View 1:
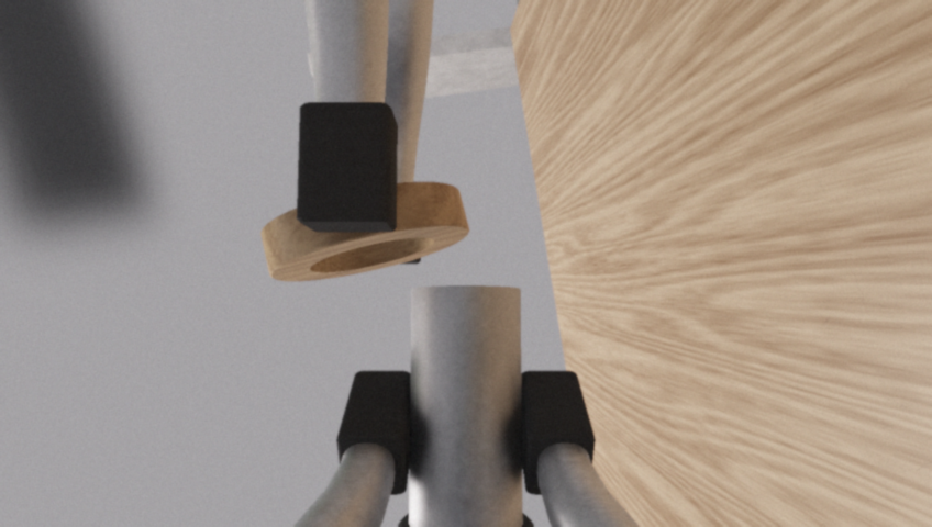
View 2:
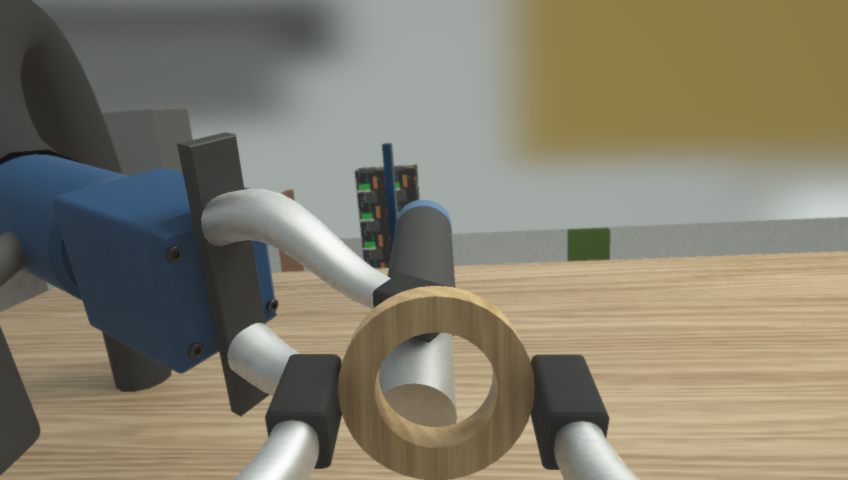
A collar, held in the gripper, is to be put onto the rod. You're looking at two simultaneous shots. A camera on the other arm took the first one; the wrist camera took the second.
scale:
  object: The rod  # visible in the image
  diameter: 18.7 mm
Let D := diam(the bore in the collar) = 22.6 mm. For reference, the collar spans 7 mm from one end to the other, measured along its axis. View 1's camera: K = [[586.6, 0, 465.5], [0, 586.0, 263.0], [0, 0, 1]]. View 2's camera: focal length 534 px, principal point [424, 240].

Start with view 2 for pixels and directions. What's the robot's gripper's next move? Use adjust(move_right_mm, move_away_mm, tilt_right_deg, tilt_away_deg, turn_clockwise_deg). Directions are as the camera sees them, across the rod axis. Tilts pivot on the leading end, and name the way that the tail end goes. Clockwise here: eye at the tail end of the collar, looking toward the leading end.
adjust(-4.1, 16.9, -1, 14, 0)
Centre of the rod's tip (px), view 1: [465, 289]
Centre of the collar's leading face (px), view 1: [373, 256]
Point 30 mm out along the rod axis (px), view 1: [465, 119]
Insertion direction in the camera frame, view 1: [0.00, 0.99, -0.10]
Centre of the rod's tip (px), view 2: [414, 417]
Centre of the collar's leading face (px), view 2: [435, 374]
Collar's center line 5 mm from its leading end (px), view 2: [435, 385]
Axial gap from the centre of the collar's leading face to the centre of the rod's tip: 6.2 mm
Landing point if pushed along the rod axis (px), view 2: [435, 355]
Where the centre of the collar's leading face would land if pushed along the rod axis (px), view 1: [372, 290]
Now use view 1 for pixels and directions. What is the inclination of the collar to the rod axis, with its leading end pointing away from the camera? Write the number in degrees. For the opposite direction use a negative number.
-2
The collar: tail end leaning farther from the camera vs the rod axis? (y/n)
Yes
